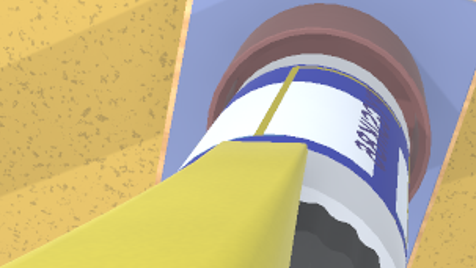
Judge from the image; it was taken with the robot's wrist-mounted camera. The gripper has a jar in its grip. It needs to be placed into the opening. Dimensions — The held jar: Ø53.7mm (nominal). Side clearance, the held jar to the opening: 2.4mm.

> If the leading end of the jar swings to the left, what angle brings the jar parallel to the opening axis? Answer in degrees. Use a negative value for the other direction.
3
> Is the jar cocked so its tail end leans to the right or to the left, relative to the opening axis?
left
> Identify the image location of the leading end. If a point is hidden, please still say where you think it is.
(317, 146)
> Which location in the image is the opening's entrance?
(319, 142)
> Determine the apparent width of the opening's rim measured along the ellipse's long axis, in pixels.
201 px
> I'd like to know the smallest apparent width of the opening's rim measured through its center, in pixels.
190 px
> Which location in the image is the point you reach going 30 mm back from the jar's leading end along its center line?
(304, 183)
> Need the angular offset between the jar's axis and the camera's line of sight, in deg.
19°
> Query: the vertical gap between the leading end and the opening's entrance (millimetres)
3.3 mm
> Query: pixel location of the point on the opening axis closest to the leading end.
(318, 146)
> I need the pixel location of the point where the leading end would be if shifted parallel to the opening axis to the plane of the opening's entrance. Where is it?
(317, 142)
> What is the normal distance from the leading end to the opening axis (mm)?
0.5 mm
